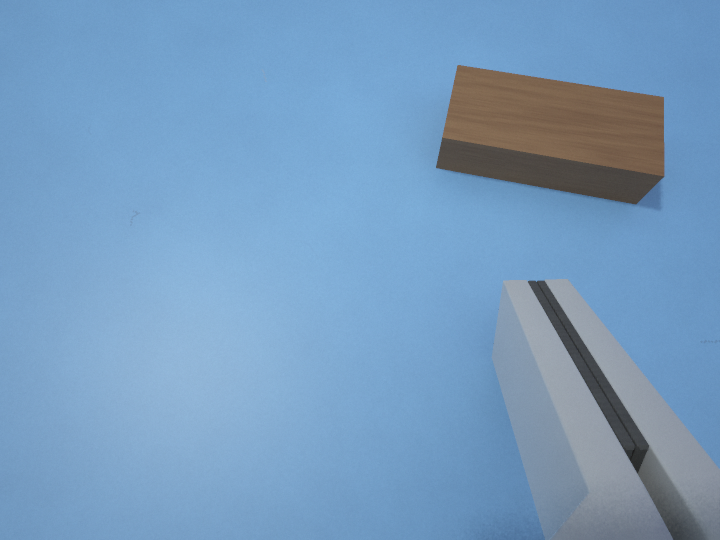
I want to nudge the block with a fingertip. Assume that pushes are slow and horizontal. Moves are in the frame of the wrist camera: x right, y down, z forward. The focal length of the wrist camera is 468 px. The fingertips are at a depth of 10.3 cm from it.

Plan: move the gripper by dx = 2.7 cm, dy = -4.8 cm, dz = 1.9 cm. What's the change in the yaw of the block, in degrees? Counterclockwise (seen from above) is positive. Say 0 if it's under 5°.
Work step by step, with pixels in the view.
The push goes from (528, 320) to (604, 130).
In the view, it goes mostly up.
The center of mass is at (545, 133). Projected to the push's height, it's at (548, 128).
The push's line passes right of the center of mass.
Pushing up, right of the center of mass, turns it counterclockwise.
Answer: 35

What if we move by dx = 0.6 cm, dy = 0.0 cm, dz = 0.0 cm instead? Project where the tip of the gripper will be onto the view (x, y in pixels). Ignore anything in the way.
(556, 320)

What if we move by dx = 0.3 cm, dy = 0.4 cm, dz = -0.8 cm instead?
(554, 342)
